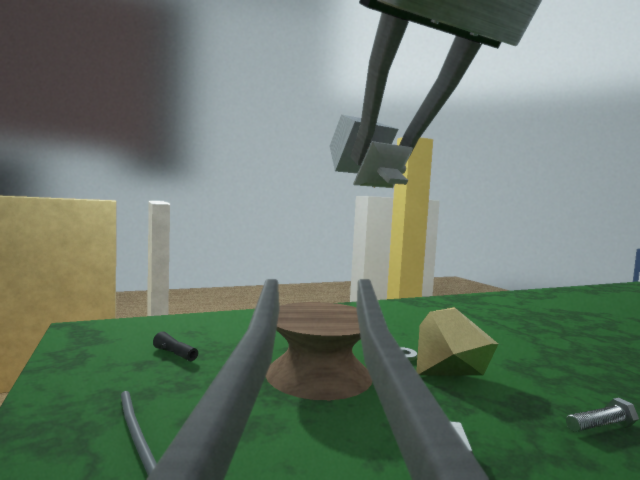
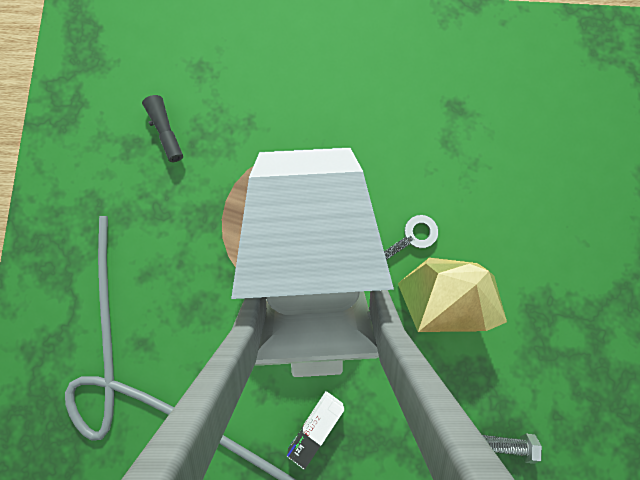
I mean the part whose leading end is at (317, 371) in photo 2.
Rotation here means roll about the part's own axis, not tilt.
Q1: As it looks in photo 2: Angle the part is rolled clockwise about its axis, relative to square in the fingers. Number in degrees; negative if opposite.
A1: -2
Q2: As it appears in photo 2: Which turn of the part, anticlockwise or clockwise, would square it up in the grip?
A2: clockwise
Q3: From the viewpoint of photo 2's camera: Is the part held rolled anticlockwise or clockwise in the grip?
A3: anticlockwise
